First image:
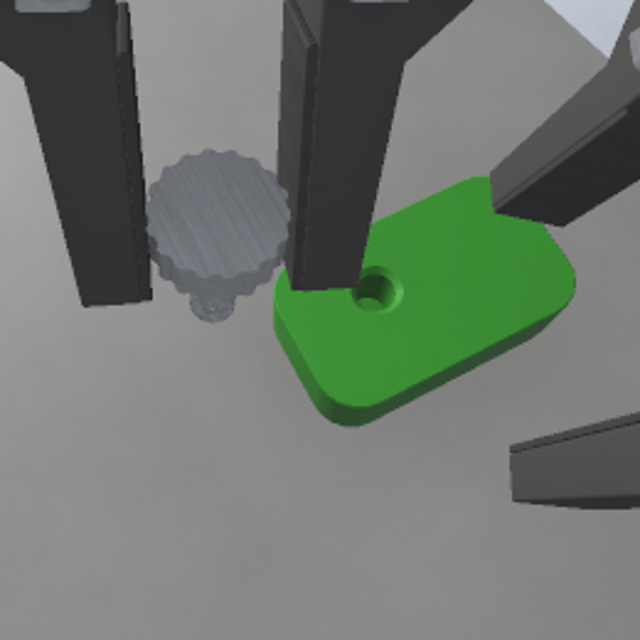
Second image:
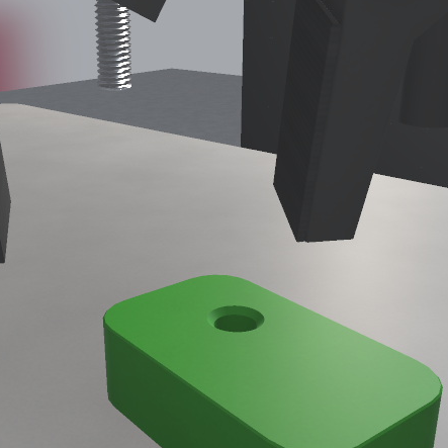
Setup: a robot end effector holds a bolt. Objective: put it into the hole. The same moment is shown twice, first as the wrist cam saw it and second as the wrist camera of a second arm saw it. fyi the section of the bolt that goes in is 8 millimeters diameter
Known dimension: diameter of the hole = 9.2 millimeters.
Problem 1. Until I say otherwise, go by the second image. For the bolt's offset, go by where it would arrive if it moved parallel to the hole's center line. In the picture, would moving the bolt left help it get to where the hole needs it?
No
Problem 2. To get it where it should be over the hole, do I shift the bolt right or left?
right
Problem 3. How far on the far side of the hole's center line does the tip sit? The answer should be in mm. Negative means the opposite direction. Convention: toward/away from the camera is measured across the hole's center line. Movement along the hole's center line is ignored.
31
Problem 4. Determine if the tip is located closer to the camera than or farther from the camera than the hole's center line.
Farther
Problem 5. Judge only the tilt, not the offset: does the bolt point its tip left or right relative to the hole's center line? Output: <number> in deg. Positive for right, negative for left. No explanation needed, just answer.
-1
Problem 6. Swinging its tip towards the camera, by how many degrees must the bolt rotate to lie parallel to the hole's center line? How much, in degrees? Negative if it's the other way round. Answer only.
5
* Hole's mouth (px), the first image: x=376, y=289
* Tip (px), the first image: x=212, y=302
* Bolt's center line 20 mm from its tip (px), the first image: x=216, y=249
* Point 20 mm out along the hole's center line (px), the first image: x=389, y=252
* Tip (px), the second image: x=114, y=87
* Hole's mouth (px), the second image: x=235, y=318
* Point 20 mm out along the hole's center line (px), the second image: x=237, y=229
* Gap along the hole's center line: 44 mm
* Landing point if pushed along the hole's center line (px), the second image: x=123, y=264
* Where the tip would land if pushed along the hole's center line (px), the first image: x=225, y=375
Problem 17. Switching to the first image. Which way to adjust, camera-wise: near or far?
Far.
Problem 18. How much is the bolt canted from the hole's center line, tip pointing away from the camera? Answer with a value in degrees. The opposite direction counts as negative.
-1
